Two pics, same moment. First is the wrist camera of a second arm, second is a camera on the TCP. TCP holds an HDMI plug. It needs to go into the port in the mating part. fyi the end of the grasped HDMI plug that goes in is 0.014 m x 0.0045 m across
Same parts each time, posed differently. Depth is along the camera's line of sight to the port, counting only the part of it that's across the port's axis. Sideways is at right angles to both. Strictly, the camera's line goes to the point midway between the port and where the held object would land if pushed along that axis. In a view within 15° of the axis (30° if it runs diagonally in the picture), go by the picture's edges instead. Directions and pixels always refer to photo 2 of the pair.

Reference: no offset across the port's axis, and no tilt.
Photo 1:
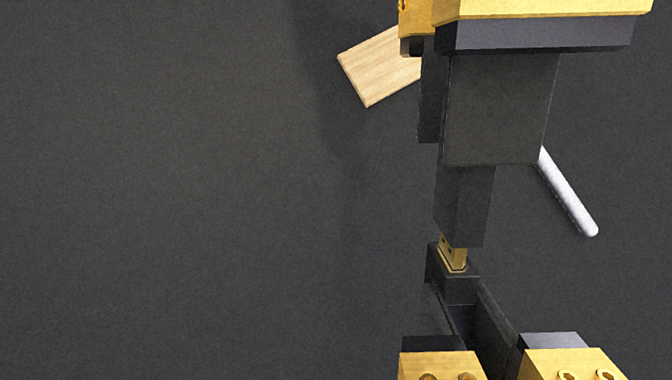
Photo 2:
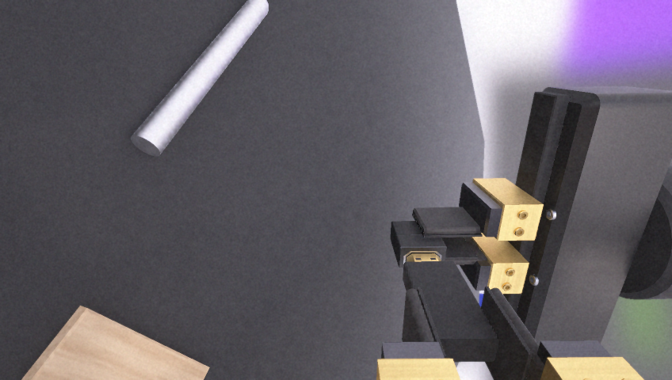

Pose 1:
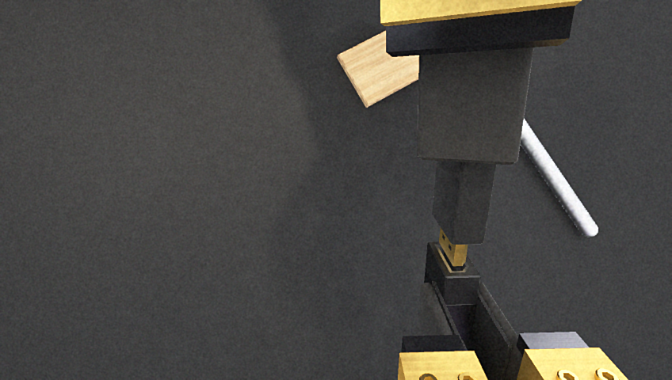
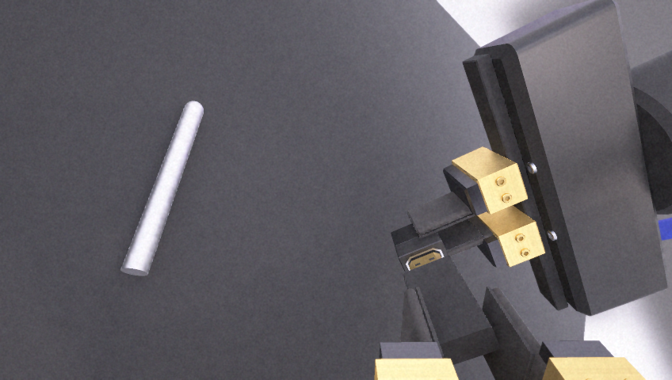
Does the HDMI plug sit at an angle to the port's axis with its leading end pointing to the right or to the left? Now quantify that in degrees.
0 degrees

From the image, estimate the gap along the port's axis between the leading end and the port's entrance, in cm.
0.1 cm

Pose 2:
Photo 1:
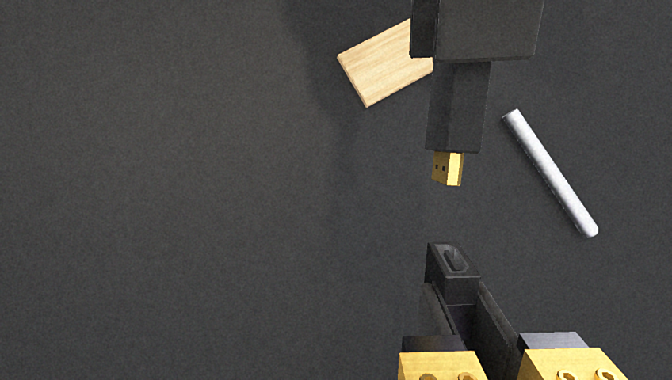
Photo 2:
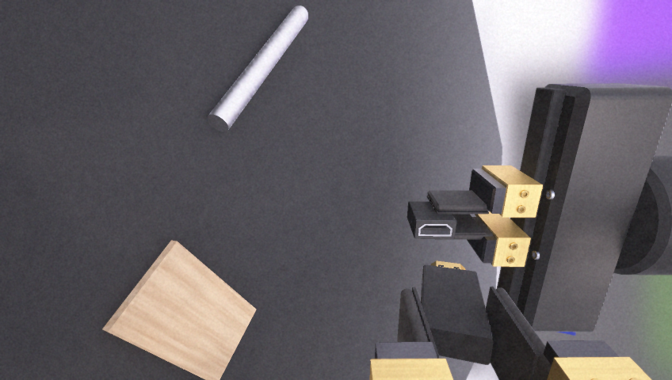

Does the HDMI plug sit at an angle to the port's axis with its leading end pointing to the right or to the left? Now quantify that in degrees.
Right, 9 degrees

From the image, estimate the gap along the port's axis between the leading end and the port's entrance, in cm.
2.5 cm

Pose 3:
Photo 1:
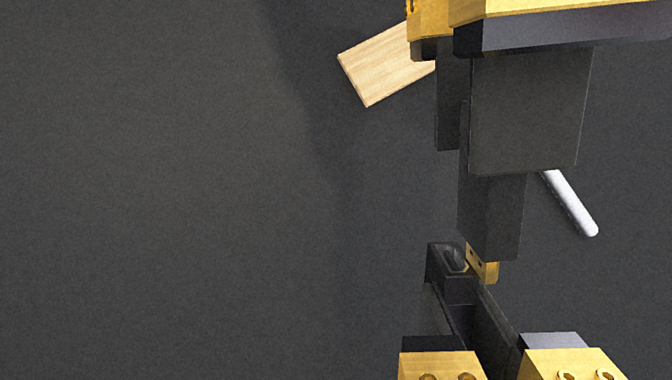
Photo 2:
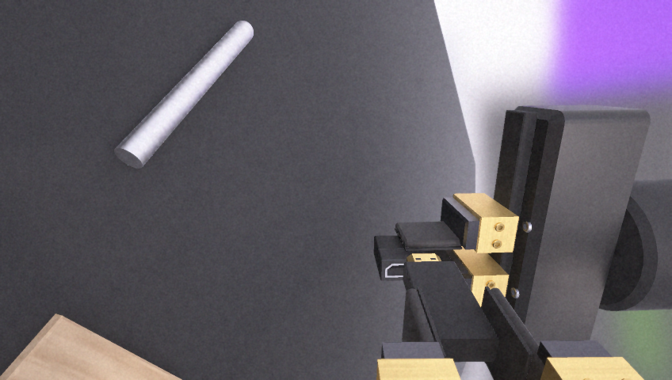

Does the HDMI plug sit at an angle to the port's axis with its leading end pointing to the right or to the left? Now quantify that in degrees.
Right, 3 degrees

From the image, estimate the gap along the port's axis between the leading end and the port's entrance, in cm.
0.0 cm
